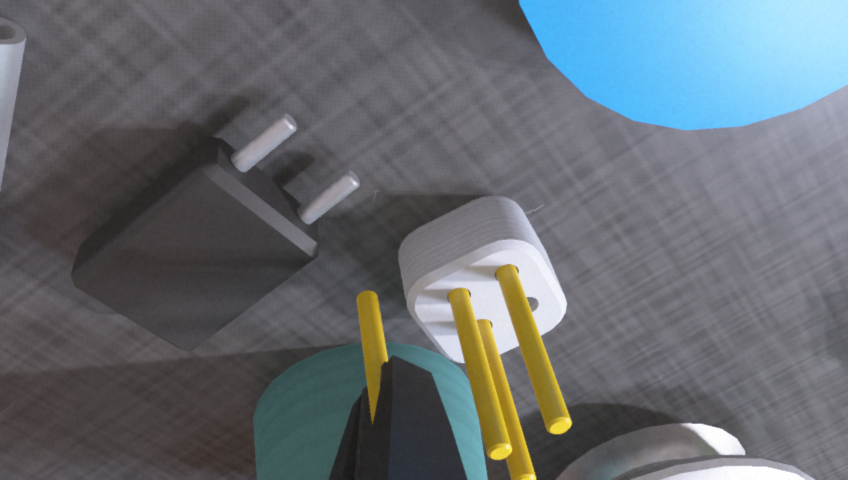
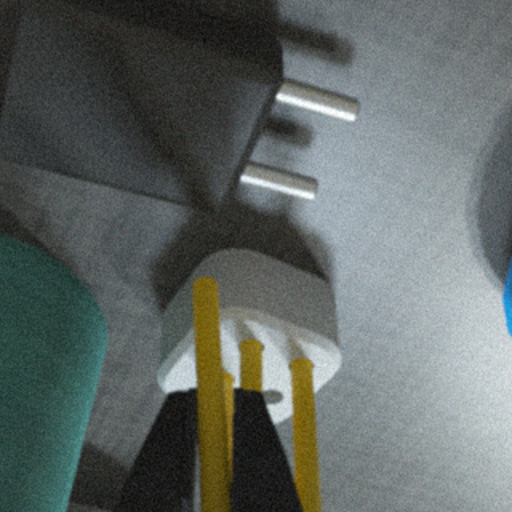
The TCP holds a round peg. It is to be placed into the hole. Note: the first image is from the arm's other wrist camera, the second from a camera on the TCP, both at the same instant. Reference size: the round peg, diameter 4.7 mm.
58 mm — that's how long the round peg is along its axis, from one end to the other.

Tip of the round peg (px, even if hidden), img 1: (366, 297)
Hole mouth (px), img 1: (527, 305)
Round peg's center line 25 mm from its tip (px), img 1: (378, 376)
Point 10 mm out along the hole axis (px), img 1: (538, 336)
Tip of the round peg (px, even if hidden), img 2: (204, 283)
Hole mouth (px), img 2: (271, 397)
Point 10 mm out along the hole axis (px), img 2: (272, 436)
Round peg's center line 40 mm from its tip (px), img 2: (214, 464)
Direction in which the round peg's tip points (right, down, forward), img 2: [-0.08, -0.65, 0.76]
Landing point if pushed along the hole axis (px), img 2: (204, 282)
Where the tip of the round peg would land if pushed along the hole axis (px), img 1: (366, 296)
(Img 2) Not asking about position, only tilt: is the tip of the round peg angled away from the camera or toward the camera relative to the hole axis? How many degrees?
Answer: Away, 2 degrees
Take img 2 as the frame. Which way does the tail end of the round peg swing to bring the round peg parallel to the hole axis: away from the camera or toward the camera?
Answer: Away
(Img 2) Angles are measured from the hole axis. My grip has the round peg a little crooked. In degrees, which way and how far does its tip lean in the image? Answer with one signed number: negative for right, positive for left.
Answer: 4°
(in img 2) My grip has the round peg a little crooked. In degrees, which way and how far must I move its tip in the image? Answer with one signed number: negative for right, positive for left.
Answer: -4°
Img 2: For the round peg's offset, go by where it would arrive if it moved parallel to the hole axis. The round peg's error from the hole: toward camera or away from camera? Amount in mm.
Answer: Toward camera, 35.5 mm.
